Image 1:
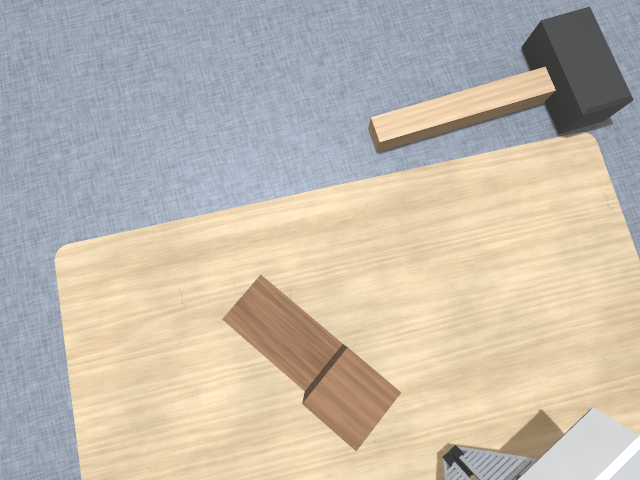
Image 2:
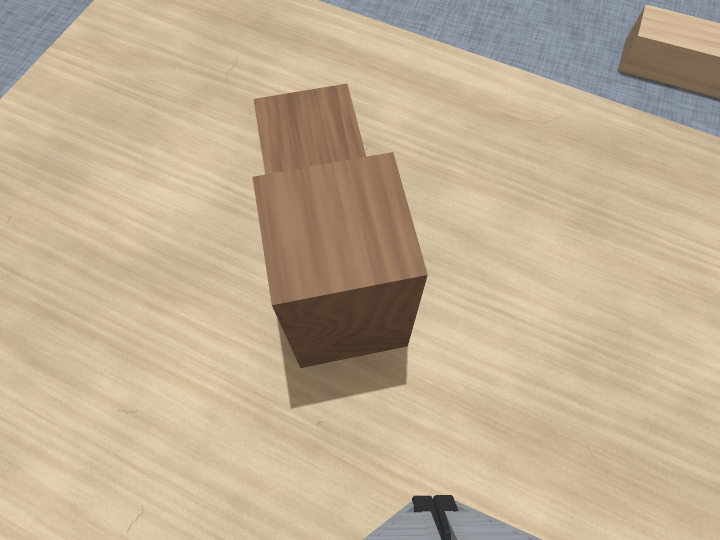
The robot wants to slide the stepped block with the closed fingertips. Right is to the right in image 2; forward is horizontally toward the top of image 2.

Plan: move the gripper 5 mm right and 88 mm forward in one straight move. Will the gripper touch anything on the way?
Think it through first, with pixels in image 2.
Path of the gripper's tip: [432, 506] to [433, 241]
Height above the table: 35 mm to 35 mm
After 57 mm, a finger hits the stepped block at [415, 315].
Answer: Yes.
